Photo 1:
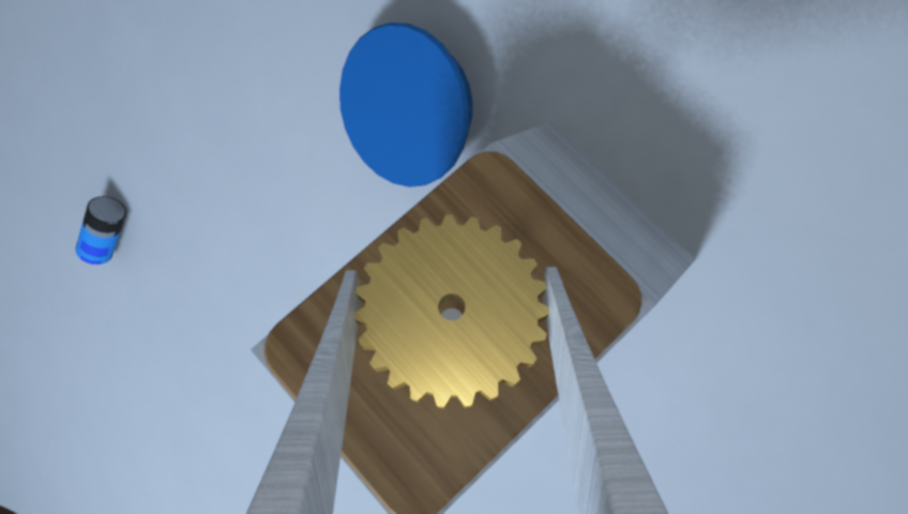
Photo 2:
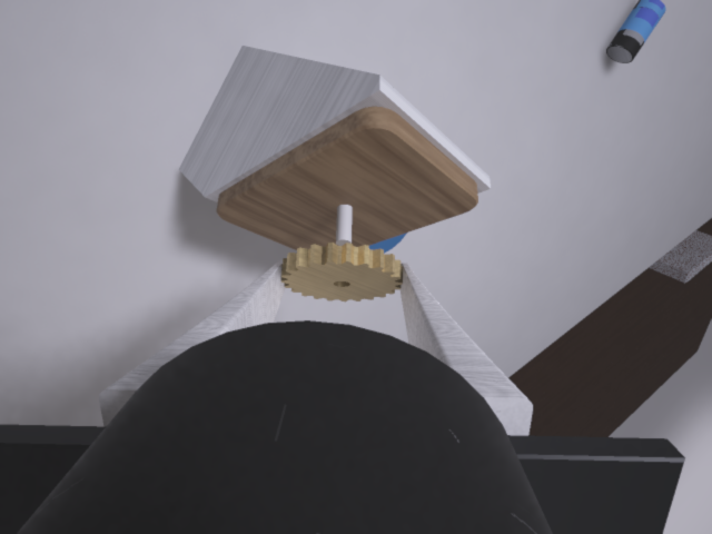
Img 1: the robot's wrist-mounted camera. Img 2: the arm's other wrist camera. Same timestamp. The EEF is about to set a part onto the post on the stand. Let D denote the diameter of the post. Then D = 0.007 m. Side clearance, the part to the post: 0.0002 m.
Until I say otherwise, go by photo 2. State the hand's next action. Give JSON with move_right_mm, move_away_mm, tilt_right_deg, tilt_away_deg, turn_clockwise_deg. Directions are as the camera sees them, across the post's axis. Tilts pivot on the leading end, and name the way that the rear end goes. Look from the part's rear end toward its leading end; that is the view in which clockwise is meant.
{"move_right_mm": 0.0, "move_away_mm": 0.1, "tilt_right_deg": 0, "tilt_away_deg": 0, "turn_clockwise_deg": 0}
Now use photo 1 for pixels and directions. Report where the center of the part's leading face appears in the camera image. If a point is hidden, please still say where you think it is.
(451, 312)
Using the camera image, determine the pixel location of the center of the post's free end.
(451, 319)
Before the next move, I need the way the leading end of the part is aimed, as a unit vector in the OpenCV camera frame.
[0.01, 0.28, 0.96]
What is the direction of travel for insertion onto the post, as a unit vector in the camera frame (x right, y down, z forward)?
[0.00, 0.27, 0.96]
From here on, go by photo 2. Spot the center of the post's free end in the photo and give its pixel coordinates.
(343, 243)
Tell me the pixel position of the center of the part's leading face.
(342, 267)
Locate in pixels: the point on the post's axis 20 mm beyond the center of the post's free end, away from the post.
(341, 285)
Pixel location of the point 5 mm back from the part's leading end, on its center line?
(342, 278)
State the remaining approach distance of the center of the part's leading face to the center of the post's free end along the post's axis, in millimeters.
12 mm
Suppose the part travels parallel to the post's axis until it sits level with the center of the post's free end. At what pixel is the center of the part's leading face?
(343, 243)
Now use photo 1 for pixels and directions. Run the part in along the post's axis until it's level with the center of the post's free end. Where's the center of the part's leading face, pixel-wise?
(451, 320)
